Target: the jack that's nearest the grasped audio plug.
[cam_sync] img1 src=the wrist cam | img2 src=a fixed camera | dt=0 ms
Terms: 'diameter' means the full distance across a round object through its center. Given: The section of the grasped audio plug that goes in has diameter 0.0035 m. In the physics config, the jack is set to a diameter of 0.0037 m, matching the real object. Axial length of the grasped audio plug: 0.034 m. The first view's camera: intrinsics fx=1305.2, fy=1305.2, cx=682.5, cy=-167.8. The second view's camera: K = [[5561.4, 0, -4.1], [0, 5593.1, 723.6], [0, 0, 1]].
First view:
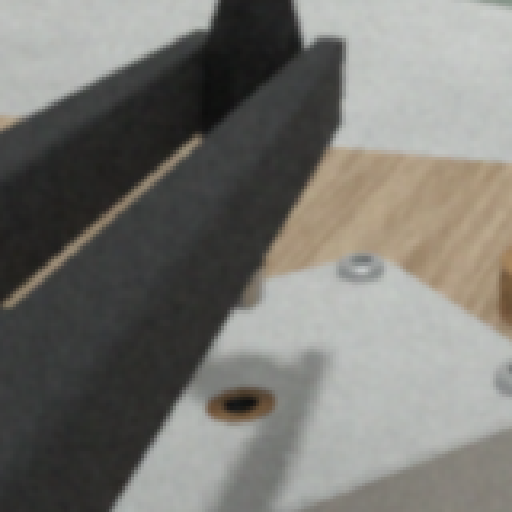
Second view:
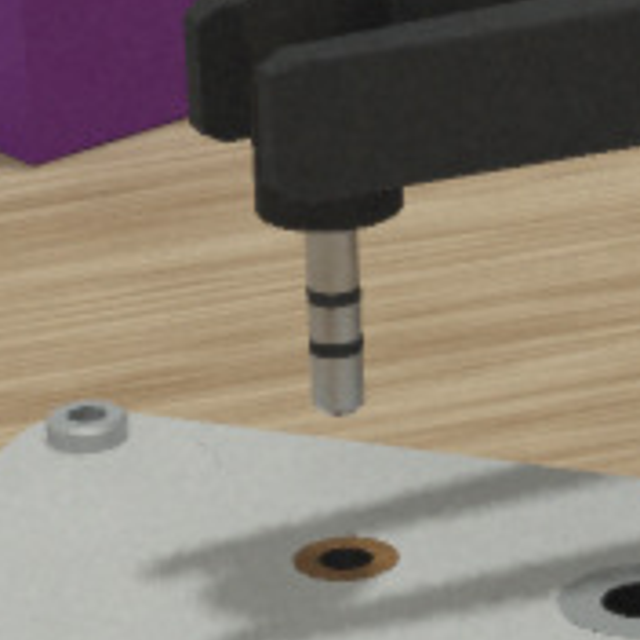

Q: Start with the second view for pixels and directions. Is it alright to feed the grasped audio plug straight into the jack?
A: Yes. It's lined up and straight, so guide it straight in.
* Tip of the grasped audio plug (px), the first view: [245, 304]
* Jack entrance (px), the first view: [241, 405]
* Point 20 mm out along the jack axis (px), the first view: [248, 216]
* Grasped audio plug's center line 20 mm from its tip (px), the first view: [252, 113]
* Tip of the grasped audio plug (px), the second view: [339, 408]
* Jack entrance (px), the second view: [346, 559]
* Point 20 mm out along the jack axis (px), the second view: [332, 274]
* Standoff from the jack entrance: 10.7 mm
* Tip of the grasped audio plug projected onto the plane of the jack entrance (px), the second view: [345, 559]
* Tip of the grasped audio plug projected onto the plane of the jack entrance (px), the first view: [241, 405]
